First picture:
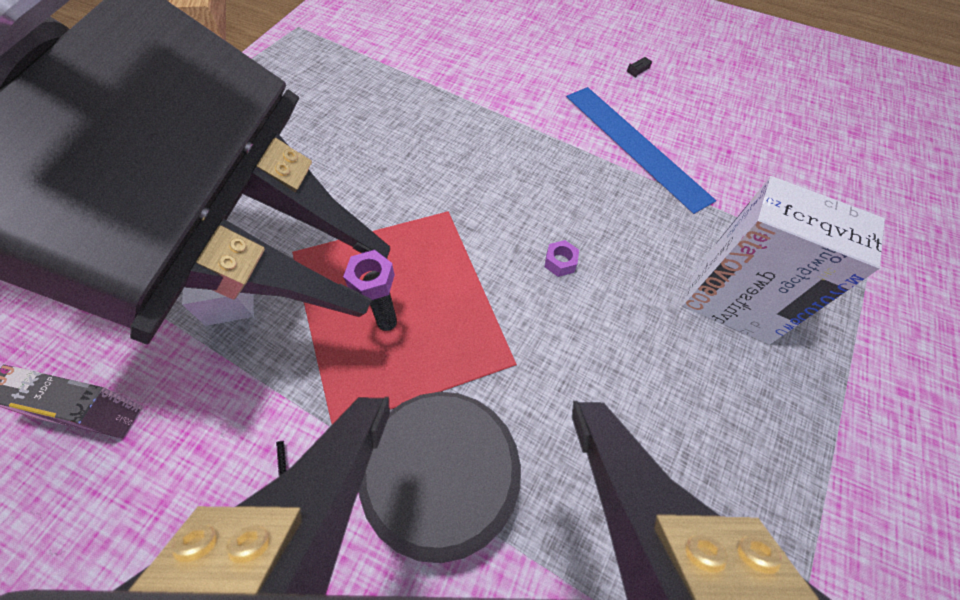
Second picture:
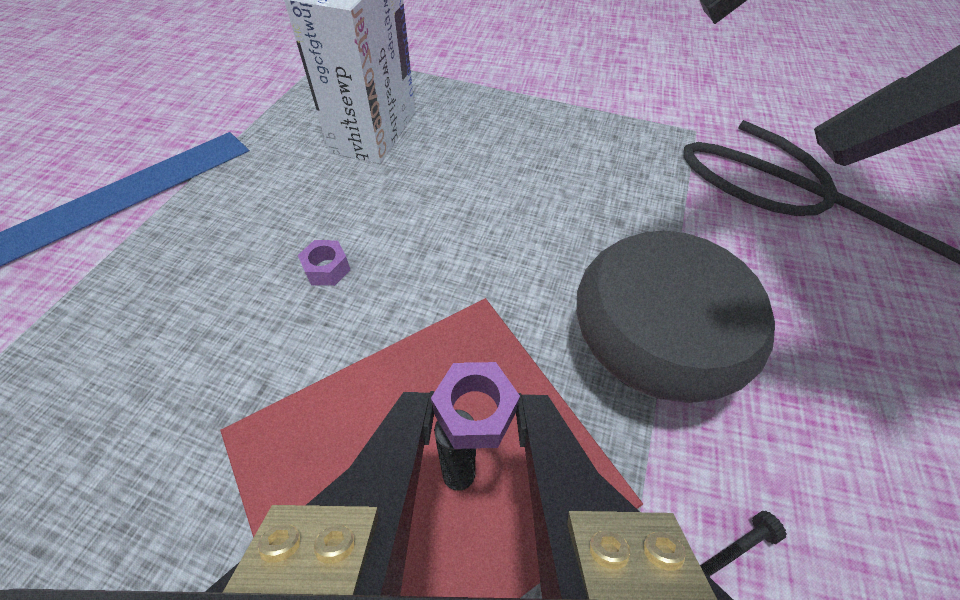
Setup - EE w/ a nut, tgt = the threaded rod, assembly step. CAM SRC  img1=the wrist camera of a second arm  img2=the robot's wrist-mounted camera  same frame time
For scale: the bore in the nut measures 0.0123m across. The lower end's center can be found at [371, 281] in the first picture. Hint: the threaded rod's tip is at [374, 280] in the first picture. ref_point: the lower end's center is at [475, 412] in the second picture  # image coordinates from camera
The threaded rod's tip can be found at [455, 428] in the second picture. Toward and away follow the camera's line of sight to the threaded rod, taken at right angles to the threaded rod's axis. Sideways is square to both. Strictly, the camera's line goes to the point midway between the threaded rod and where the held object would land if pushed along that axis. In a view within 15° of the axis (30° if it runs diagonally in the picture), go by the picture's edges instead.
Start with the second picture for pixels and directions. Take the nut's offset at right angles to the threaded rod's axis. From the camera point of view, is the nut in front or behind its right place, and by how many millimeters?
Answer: Behind, 2 mm

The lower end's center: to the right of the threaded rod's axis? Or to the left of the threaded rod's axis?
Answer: Right

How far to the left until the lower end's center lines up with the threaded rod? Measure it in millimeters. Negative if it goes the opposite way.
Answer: 5
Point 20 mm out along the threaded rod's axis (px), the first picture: [367, 256]
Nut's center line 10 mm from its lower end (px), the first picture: [368, 270]
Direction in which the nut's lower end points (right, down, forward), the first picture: [-0.05, 0.48, 0.87]
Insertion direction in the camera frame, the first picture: [-0.05, 0.48, 0.87]
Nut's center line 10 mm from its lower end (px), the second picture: [475, 397]
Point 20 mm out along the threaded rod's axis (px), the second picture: [453, 399]
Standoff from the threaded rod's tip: 7 mm
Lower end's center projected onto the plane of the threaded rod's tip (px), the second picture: [475, 422]
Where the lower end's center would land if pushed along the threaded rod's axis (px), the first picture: [374, 289]

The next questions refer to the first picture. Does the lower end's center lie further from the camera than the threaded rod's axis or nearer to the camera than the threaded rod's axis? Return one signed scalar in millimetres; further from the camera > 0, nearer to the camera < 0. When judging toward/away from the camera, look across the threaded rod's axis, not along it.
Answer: -5

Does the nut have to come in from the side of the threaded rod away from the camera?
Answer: No
